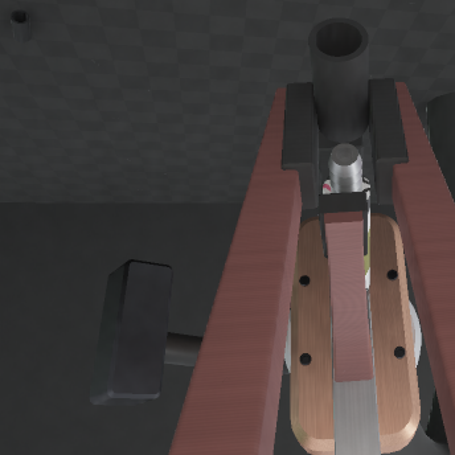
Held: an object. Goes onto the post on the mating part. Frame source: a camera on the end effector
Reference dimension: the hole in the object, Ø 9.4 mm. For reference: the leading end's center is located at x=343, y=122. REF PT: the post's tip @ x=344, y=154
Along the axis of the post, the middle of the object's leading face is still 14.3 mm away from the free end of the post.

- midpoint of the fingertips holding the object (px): x=341, y=102
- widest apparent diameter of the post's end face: 27 px
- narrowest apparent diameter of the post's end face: 23 px
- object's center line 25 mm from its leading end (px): x=339, y=51
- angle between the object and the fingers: 74°
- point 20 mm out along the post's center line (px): x=342, y=108
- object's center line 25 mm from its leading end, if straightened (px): x=339, y=51
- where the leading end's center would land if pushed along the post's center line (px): x=344, y=154

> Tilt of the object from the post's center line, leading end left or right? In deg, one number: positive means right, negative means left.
0
